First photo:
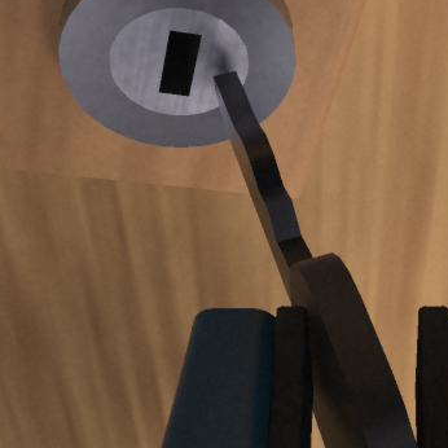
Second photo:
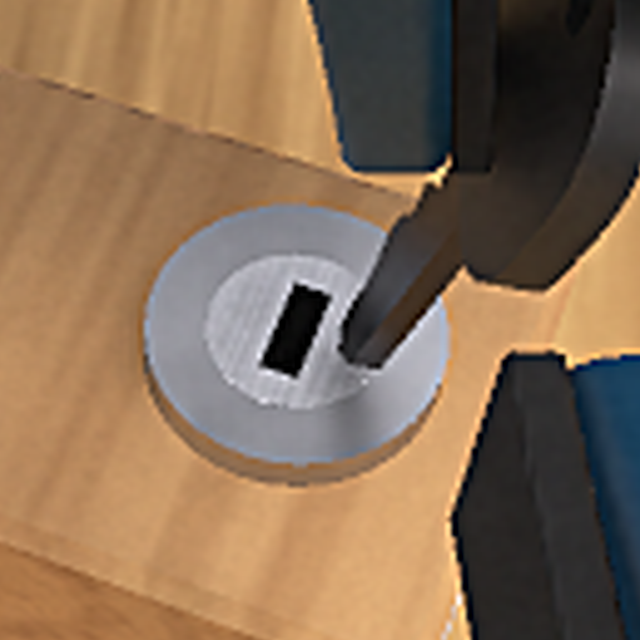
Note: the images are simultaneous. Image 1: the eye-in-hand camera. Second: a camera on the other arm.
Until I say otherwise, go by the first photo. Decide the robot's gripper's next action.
Swing the gripped key's back end 12° to the left and 3° nearer to the camera, pivoting on its tip. Twist it 17° clockwise, as seen from its back end. Move the gripped key 4 mm to the left and 1 mm nearer to the camera. Then guide it straight in.
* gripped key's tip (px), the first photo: (225, 81)
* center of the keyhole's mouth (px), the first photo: (179, 64)
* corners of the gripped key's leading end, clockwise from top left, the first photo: (213, 76), (235, 70), (237, 86), (215, 91)
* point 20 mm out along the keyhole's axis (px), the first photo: (187, 227)
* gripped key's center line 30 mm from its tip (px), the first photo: (326, 342)
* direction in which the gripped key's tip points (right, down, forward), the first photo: [-0.34, -0.81, 0.48]
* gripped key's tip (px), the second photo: (353, 341)
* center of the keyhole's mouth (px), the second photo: (295, 330)
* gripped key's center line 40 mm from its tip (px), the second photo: (581, 42)
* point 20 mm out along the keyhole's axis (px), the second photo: (321, 175)
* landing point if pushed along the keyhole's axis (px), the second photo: (351, 351)
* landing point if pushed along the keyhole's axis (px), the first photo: (224, 71)
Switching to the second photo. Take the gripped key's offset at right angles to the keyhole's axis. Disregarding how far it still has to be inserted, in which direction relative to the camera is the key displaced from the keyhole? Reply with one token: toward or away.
toward
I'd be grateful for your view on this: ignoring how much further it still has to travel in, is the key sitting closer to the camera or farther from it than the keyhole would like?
closer
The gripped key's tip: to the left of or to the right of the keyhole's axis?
right
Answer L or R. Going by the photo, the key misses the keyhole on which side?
R
